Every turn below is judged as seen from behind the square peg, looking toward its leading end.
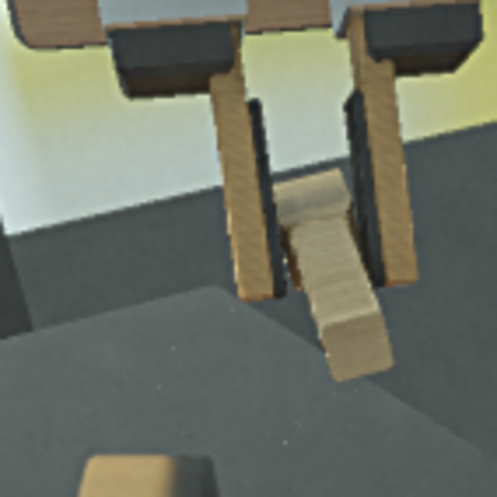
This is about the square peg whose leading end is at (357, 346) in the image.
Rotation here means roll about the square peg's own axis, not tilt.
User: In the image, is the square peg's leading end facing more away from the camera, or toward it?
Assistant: Toward

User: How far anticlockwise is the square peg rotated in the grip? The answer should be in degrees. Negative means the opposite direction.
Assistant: -8.8
